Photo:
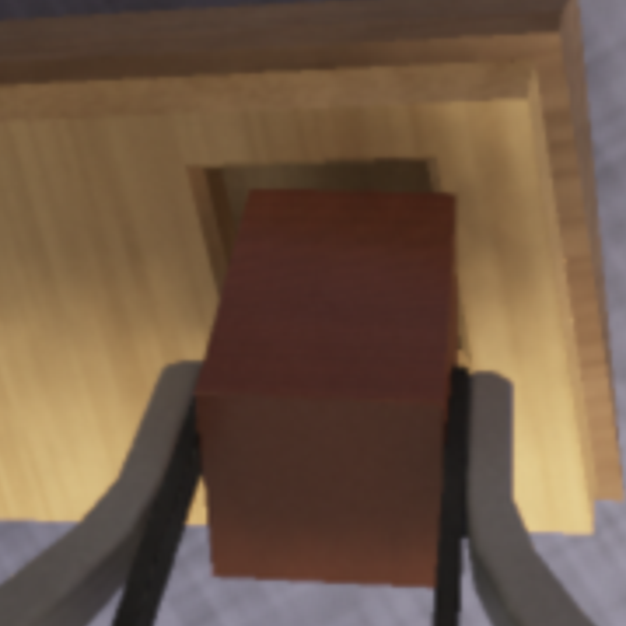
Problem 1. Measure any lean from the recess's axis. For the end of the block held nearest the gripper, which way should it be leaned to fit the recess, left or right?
left
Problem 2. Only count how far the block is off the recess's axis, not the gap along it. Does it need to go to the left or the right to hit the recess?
left
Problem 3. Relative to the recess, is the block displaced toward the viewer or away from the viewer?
Toward the viewer
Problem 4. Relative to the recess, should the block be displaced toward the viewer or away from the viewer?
Away from the viewer
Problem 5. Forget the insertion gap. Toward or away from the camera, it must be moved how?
Away from the camera
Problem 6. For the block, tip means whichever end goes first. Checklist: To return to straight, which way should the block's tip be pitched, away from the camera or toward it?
The tip should be pitched 2° toward the camera.
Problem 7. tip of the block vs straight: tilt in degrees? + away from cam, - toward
+2°
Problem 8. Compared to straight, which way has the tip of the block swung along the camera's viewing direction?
Away from the camera
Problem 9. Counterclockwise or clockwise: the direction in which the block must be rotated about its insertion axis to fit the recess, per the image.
counterclockwise
